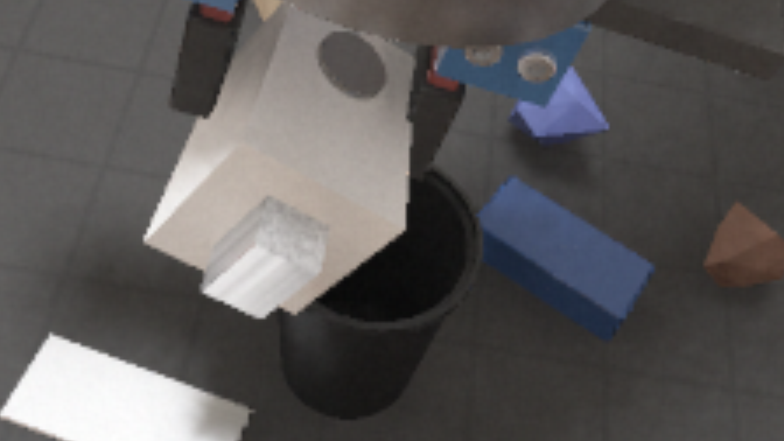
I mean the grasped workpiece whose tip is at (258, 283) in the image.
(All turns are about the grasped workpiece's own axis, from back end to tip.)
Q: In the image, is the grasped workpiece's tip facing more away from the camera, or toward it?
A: toward

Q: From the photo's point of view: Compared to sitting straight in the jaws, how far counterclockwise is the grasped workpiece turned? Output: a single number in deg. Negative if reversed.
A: -19
